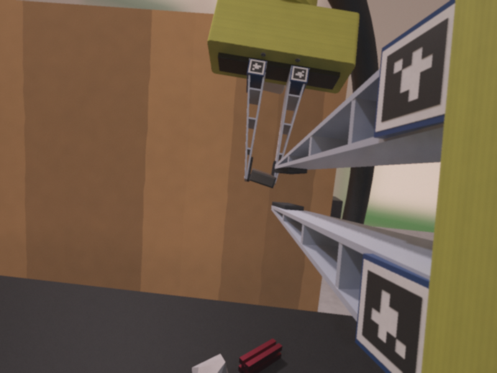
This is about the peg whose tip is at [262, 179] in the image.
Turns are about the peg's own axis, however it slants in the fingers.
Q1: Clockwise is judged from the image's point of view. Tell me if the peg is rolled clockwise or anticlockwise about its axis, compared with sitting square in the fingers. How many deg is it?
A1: Clockwise, 9°
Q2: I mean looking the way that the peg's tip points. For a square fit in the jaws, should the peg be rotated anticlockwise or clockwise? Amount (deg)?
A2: Clockwise, 9°
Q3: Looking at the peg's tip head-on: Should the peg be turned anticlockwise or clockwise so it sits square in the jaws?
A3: Anticlockwise
